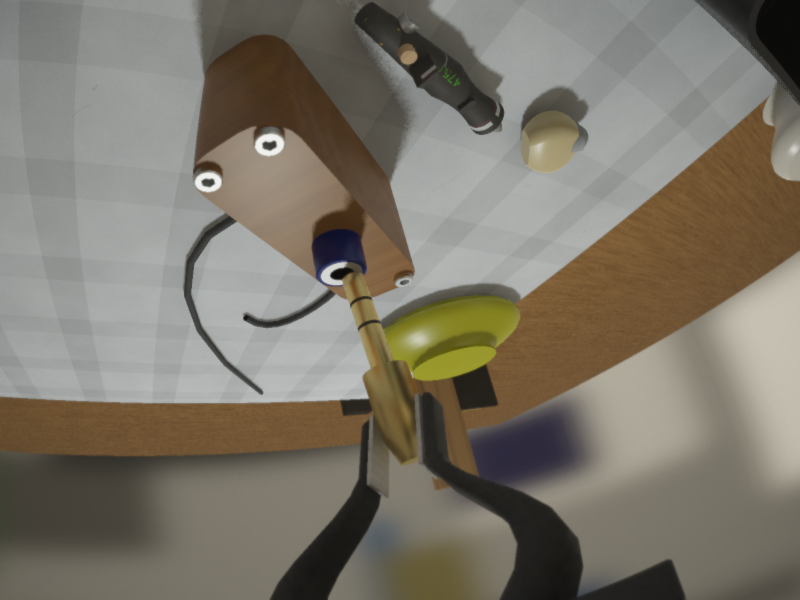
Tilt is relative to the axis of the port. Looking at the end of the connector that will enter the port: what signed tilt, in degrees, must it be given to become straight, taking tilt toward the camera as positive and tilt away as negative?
2.2°
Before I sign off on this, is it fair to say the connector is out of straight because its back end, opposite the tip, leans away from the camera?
No
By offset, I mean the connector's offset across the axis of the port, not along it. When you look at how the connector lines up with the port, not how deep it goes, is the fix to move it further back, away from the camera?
No
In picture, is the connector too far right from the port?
Yes
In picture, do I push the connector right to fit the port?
No
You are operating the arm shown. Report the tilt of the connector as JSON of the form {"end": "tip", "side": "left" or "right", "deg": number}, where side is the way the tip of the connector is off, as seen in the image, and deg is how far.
{"end": "tip", "side": "left", "deg": 6.1}
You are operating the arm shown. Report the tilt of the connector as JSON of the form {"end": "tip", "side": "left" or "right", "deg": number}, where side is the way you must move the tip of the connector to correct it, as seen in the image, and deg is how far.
{"end": "tip", "side": "right", "deg": 6.1}
